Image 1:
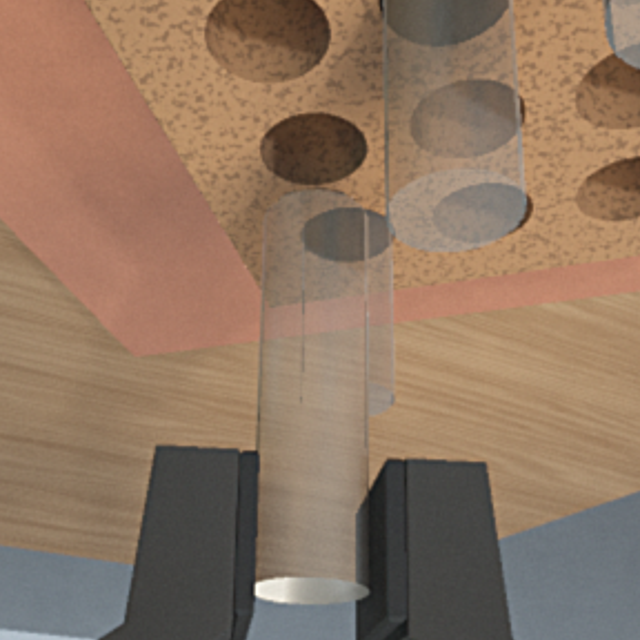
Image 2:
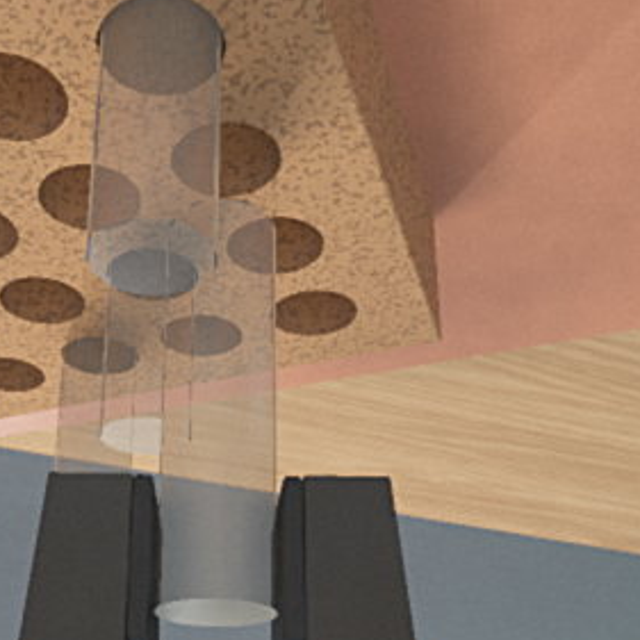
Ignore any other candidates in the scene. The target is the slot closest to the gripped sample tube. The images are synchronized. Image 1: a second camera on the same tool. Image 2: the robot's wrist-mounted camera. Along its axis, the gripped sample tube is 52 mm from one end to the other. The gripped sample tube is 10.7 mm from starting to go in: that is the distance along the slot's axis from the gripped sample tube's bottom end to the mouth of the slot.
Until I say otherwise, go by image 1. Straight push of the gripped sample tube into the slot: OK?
Yes. It's lined up and straight, so push it straight in.
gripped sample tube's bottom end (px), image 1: (315, 216)
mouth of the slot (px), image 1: (313, 150)
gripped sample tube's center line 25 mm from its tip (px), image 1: (313, 383)
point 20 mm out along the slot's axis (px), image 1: (311, 276)
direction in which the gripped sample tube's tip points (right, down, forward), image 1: [0.03, -0.95, 0.31]
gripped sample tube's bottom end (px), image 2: (221, 228)
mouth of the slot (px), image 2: (225, 161)
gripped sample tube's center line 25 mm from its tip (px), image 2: (218, 399)
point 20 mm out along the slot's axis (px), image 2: (223, 289)
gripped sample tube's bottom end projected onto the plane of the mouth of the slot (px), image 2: (222, 161)
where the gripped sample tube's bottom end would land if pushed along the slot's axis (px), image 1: (316, 151)
